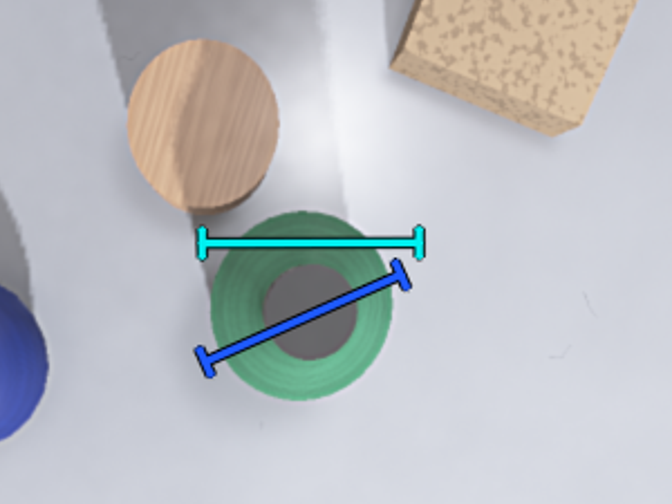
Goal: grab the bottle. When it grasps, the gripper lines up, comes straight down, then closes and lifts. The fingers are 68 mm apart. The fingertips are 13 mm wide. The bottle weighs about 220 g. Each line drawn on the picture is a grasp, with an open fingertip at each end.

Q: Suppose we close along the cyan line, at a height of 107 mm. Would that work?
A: No
